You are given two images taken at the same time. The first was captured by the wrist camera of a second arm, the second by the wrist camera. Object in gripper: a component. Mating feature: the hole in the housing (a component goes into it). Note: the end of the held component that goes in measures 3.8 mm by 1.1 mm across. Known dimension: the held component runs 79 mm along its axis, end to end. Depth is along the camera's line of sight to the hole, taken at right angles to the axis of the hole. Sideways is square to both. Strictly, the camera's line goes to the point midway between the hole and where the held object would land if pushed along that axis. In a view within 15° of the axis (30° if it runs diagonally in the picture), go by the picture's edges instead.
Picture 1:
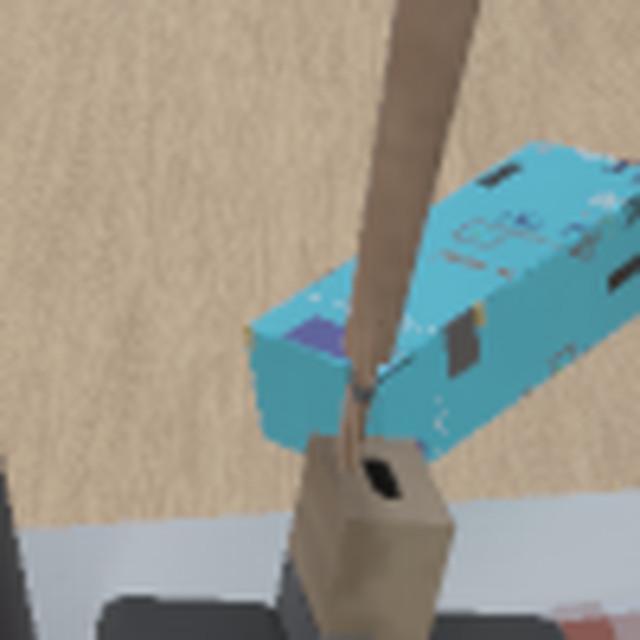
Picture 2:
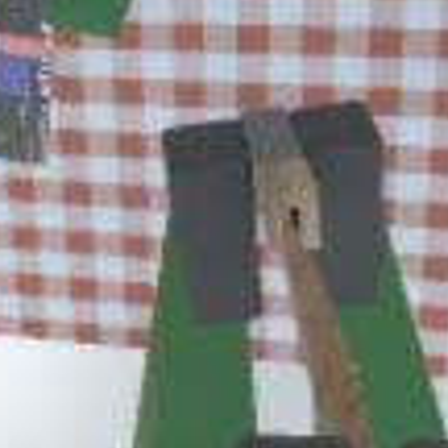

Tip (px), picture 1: (347, 454)
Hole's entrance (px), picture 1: (381, 477)
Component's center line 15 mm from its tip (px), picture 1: (391, 231)
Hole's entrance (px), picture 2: (294, 221)
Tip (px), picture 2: (281, 215)
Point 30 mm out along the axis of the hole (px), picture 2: (346, 361)
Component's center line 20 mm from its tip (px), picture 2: (309, 305)
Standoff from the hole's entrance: 0 mm
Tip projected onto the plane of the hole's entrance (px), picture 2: (280, 213)
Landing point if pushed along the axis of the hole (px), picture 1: (345, 460)
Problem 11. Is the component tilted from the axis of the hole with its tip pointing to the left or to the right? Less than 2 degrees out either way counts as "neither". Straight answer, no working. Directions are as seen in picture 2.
neither
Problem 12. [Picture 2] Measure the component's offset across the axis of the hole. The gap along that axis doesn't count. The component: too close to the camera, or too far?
Too close
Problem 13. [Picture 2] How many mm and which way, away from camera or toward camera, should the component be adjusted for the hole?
2 mm away from the camera.
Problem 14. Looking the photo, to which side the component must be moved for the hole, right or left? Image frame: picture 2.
Right
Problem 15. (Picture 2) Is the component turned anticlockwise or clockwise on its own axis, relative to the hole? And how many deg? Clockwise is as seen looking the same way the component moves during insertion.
Hard to tell from this view: somewhere between 22 degrees clockwise and 9 degrees anticlockwise. A closer look or another angle would help.
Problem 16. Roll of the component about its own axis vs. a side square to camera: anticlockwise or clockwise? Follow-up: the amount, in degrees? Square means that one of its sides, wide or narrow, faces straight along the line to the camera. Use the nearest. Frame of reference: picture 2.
Hard to tell from this view: somewhere between 40 degrees clockwise and 1 degree clockwise. A closer look or another angle would help.
